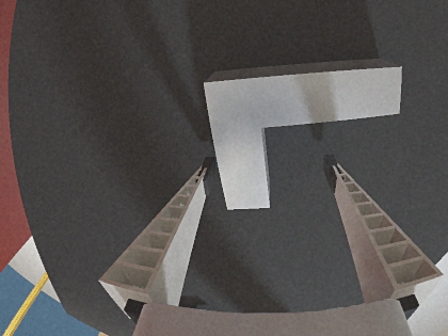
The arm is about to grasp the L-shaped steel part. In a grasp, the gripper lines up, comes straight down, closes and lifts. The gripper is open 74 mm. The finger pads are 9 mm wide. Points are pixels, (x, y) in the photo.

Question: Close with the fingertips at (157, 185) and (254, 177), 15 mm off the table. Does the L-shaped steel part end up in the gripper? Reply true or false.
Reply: false
